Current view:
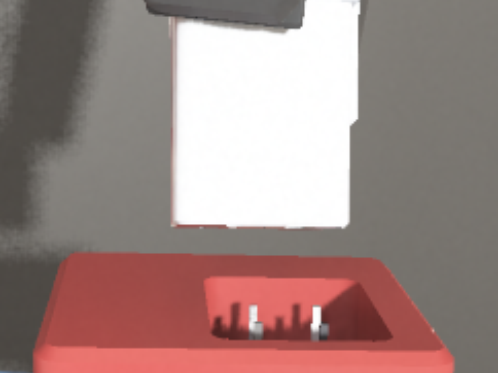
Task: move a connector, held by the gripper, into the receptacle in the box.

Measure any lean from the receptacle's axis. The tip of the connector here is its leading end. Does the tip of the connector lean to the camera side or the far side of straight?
It leans to the camera side, by 12°.

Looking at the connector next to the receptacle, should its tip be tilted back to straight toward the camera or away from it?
Its tip should be tilted back away from the camera.

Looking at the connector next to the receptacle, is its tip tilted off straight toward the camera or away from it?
Its tip is tilted off toward the camera.

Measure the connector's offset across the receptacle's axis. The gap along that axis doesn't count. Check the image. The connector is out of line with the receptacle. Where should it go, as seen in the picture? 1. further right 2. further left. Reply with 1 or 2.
1

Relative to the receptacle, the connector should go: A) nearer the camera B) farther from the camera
A

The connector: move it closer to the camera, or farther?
Closer
